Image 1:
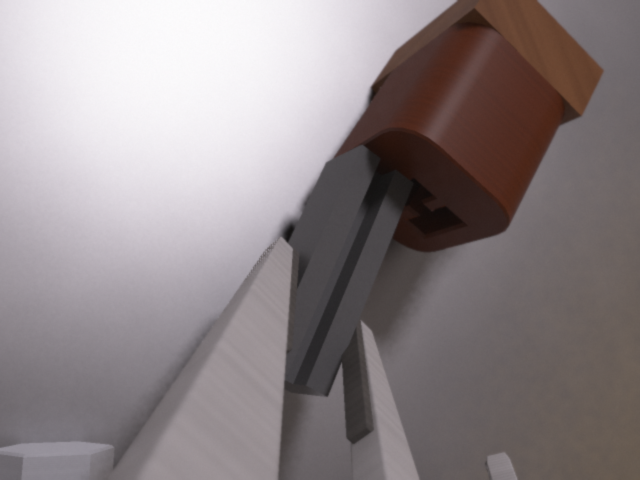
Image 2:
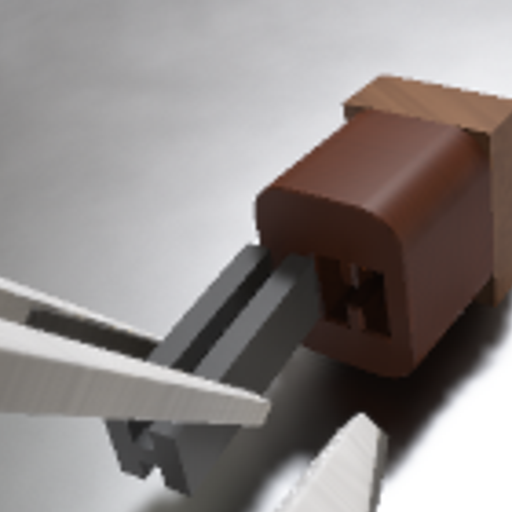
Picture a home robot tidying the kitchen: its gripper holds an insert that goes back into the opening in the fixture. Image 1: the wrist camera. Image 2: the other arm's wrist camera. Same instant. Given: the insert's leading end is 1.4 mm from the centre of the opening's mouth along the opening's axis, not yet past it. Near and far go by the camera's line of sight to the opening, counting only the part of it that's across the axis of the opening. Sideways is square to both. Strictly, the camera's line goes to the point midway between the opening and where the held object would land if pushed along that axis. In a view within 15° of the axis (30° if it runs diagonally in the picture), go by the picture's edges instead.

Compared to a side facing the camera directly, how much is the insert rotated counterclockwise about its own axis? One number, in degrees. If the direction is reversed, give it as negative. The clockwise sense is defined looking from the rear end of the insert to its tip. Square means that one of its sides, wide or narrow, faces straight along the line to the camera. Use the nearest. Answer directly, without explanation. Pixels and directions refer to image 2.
34

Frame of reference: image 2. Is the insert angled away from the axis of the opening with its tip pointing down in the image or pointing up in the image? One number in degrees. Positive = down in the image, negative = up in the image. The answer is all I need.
-6

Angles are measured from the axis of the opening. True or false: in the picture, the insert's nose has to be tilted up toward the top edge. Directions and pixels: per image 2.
False

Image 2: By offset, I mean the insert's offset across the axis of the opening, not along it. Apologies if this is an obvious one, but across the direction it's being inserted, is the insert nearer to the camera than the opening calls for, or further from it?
further

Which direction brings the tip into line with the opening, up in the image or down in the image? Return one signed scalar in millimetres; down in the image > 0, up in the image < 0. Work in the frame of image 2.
12

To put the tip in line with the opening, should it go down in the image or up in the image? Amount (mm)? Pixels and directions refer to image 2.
12 mm down

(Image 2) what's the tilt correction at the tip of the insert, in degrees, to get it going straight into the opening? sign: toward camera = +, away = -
+6°

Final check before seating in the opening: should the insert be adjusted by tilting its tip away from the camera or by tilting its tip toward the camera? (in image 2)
It should be adjusted by tilting its tip 6° toward the camera.

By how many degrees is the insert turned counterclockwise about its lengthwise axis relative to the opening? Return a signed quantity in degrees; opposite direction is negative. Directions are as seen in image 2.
-4
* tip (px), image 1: (368, 172)
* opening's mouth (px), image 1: (419, 210)
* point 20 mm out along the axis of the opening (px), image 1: (381, 275)
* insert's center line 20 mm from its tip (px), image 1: (337, 244)
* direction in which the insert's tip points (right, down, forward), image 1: [0.38, -0.85, 0.37]
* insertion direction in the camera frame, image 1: [0.50, -0.77, 0.40]
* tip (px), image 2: (283, 280)
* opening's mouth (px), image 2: (350, 297)
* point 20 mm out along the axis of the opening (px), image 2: (292, 357)
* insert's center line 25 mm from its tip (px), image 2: (223, 356)
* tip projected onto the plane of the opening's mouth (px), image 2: (287, 276)
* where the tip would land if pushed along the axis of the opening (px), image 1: (371, 167)
